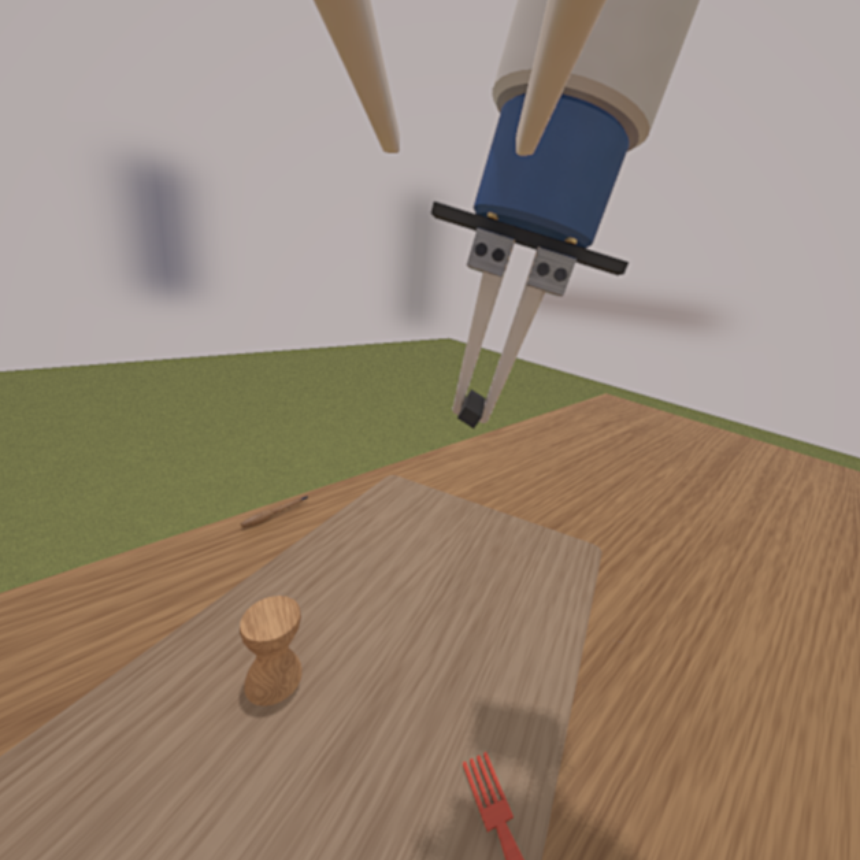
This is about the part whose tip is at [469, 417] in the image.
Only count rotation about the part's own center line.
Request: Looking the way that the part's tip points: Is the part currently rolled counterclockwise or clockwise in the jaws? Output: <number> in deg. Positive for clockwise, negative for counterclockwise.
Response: -15.5
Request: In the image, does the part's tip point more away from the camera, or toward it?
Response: Toward
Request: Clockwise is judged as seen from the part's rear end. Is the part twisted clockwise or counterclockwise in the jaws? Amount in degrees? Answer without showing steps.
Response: 15.5° counterclockwise
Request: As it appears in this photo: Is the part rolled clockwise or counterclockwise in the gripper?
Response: Clockwise
